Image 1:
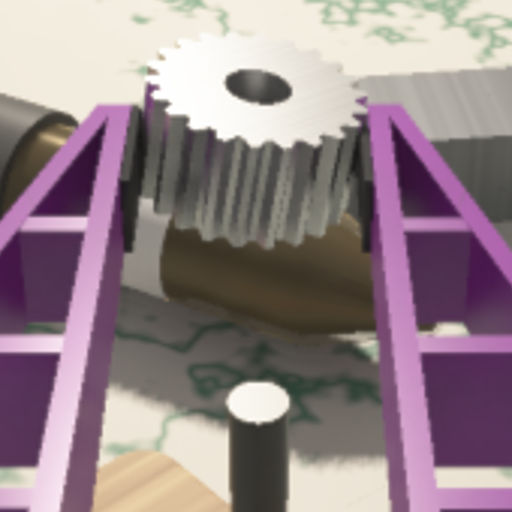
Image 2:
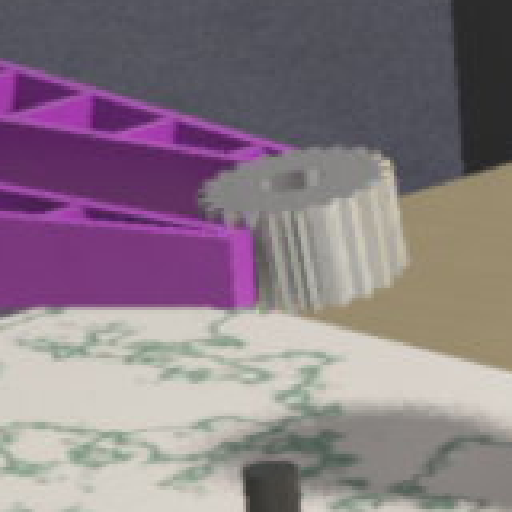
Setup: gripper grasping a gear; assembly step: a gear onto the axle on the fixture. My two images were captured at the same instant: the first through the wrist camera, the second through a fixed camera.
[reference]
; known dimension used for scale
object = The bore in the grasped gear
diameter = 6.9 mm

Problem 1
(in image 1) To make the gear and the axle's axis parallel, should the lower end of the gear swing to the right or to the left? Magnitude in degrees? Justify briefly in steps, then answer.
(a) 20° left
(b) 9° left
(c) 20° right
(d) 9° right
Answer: Lower end at x=241, y=184
10 mm back along its center line: x=255, y=100
If it were straight, that would be at x=240, y=99
The difference has a component of 15.3 px to the right
At about 10.11 px/mm, that's 15.3 / 10.11 = 1.5 mm
Its rear end leans asin(1.5 / 10) = 9° that way, so its lower end points to the left
Answer: d
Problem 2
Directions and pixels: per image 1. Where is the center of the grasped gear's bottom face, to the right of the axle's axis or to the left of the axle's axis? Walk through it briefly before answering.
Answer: Lower end at x=241, y=184, axle at x=258, y=401
Gap along the axis ≈ 23.3 mm
Pushed straight on, it lands at x=243, y=360
Its miss has a component of 14.1 px to the left
Scale that way ≈ 9.23 px/mm
Offset = 14.1 / 9.23 = 1.5 mm
Answer: Left
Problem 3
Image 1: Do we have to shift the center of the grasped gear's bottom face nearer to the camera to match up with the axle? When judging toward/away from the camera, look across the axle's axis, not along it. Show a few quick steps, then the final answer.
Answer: Image 1: lower end at x=241, y=184, axle at x=258, y=401
Image 2: lower end at x=311, y=276, axle at x=270, y=468
Let g be the gap along the axis, d the offset away from image 1's camera, and s the offset to the right in image 1
s ≈ -1.5 mm
In image 1 it looks 22.1 mm out along the axis: 0.75 g + 0.66 d = 22.1
In image 2 it looks 21.3 mm out along the axis: 0.95 g - 0.19 d - 0.24 s = 21.3
Solving: g = 23.4 mm, d = 6.9 mm
Answer: Yes
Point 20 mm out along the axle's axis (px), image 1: x=257, y=249
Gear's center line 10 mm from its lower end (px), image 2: x=296, y=194
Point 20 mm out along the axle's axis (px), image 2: x=256, y=301
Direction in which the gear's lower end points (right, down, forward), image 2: [0.20, 0.94, 0.29]
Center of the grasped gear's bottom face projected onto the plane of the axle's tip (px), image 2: x=326, y=472
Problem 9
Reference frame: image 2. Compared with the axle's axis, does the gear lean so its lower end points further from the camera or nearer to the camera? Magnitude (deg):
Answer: Further, 7°
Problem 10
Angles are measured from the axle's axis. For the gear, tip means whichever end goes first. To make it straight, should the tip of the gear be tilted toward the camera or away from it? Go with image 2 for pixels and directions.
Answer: The tip should be tilted 7° toward the camera.
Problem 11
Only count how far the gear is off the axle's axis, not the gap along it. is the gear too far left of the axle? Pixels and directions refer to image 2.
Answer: no
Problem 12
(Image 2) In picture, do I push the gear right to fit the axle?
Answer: No
